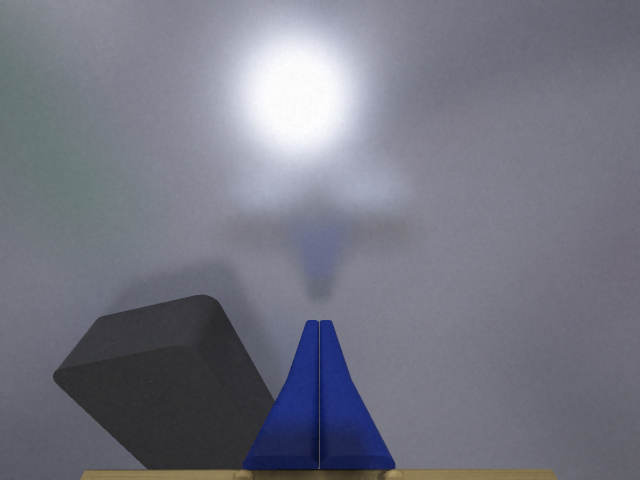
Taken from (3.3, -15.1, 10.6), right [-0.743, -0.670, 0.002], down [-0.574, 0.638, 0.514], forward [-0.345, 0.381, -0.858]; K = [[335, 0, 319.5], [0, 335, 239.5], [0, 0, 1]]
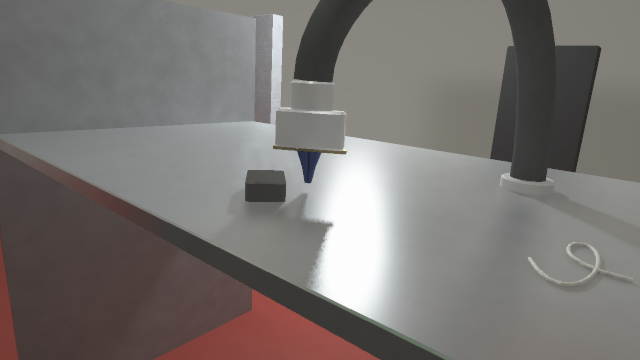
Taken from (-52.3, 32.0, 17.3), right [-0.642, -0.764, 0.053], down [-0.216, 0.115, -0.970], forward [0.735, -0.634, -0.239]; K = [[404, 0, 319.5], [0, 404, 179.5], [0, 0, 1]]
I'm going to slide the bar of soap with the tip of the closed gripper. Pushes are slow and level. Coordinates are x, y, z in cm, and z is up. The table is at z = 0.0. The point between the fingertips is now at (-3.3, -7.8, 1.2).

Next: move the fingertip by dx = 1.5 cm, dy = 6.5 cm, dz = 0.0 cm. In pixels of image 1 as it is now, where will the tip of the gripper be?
(198, 393)

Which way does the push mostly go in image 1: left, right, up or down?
left

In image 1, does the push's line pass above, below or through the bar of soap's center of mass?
Through it

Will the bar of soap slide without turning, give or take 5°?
Yes

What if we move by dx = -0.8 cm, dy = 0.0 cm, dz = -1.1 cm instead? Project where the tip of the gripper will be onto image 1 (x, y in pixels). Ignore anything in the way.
(333, 321)

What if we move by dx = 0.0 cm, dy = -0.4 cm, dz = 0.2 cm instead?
(326, 330)
